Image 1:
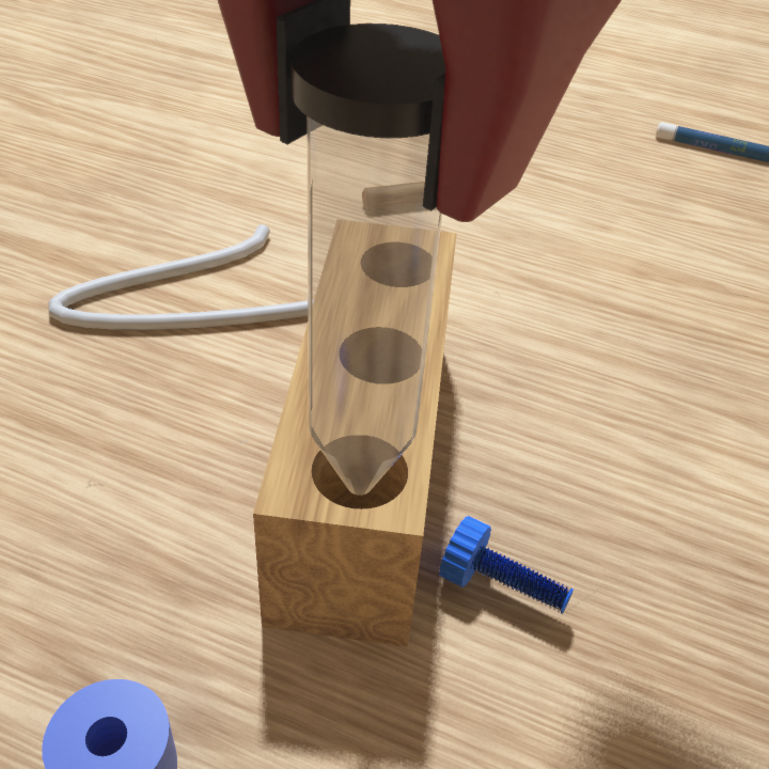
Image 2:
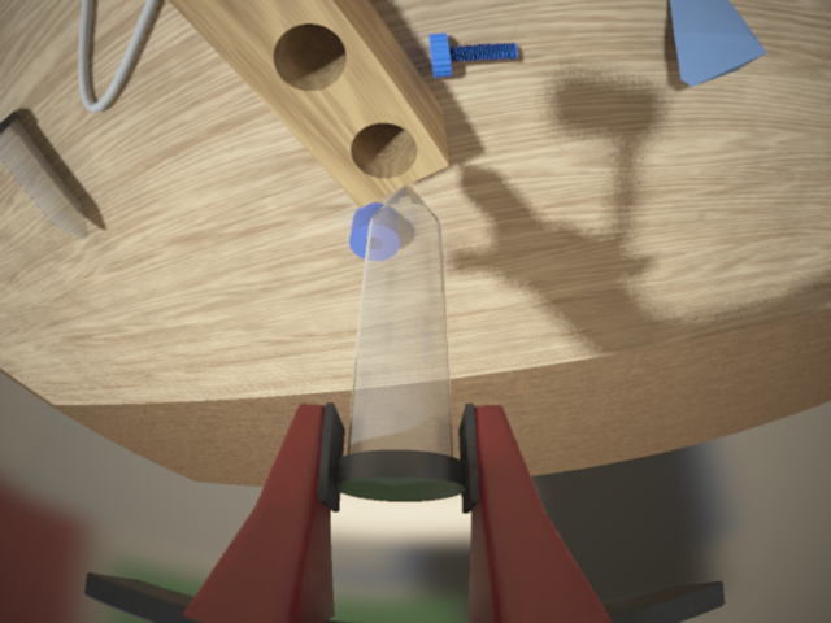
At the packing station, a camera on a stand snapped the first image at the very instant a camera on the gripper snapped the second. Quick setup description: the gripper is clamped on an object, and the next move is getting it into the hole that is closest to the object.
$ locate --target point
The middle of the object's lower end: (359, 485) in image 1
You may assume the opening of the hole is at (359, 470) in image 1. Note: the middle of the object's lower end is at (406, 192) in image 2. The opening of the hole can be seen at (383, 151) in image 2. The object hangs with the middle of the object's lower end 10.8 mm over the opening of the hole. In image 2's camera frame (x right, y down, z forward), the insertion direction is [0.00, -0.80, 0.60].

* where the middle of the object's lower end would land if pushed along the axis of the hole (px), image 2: (406, 175)
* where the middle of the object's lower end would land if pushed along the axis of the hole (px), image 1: (358, 513)
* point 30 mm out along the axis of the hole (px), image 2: (378, 201)
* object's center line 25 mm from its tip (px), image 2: (404, 239)
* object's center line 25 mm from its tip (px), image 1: (363, 409)
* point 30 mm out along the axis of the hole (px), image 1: (364, 384)

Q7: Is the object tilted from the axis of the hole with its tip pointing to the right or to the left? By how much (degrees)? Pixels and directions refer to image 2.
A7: 0°

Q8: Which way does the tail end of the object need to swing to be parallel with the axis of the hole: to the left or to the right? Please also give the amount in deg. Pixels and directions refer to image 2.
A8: 0°

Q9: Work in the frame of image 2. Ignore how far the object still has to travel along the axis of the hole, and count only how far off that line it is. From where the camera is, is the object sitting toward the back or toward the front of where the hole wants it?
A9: back

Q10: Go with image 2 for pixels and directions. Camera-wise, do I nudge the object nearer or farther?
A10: nearer
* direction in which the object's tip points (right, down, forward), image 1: [-0.05, 0.72, 0.69]
